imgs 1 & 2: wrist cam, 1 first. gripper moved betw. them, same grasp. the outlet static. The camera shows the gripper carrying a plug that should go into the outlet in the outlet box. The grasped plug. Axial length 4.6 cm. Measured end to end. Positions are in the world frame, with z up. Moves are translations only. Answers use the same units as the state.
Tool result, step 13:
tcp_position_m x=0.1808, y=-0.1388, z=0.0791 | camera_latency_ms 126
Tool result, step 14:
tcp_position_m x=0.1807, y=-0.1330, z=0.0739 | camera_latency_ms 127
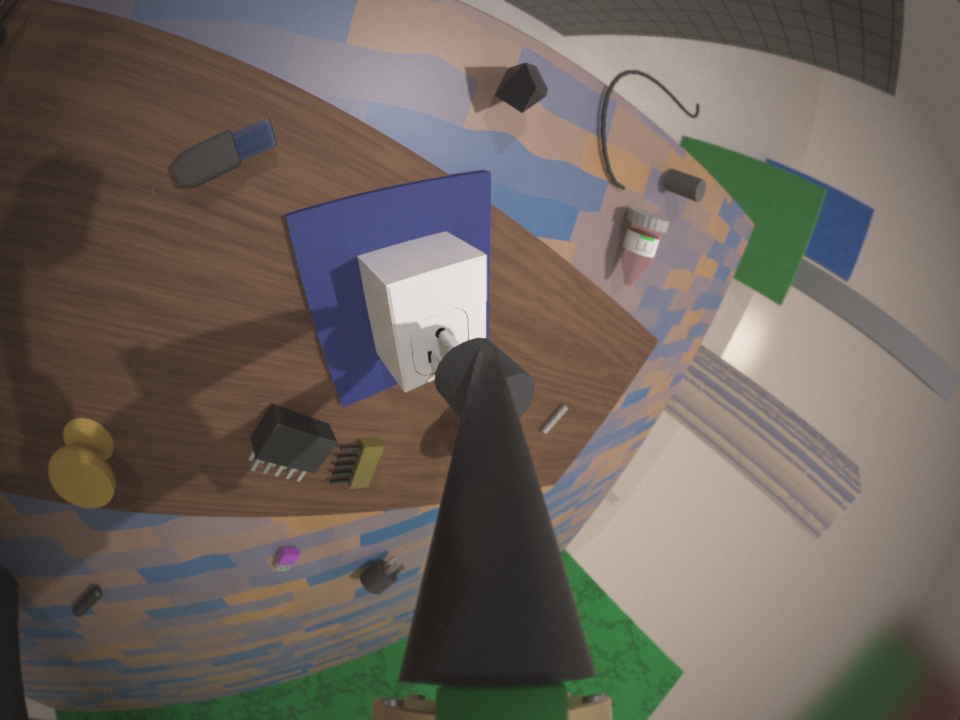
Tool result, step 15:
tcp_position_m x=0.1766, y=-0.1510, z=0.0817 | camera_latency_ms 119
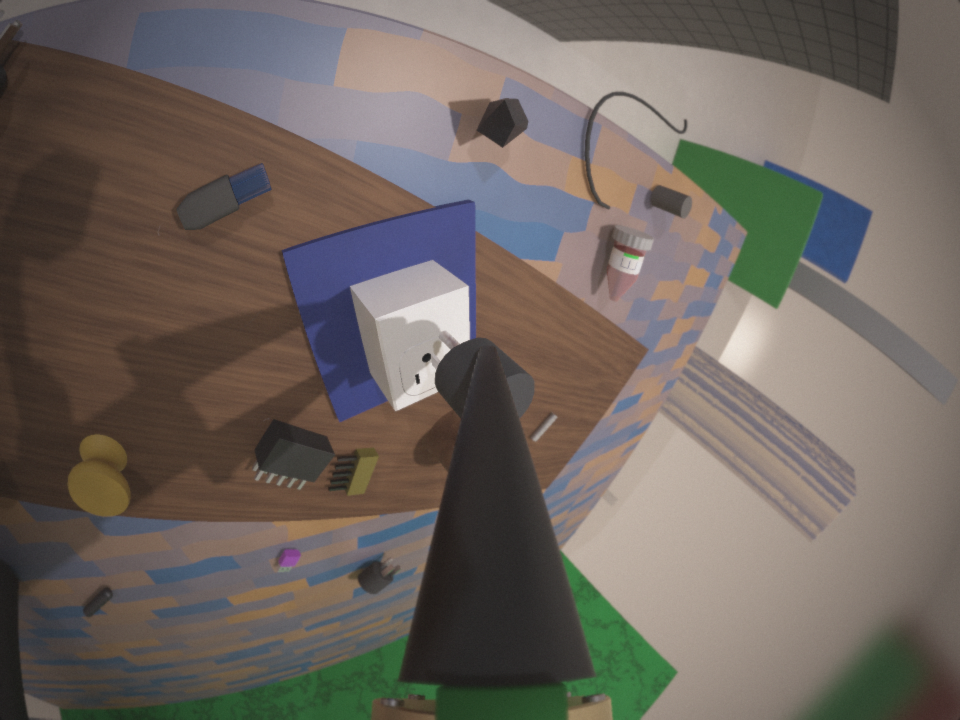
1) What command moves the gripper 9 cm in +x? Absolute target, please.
x=0.2666, y=-0.1510, z=0.0817

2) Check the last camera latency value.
119 ms
